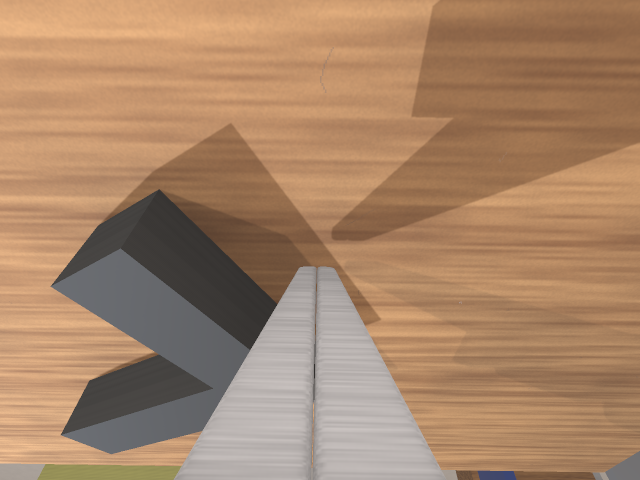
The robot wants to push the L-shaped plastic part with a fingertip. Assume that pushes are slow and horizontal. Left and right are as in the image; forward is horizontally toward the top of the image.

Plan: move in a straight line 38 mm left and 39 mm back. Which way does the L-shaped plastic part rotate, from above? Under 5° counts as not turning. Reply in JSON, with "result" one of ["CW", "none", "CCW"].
{"result": "none"}

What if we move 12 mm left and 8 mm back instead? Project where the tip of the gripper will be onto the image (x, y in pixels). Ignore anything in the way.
(280, 289)

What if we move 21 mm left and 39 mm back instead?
(260, 344)
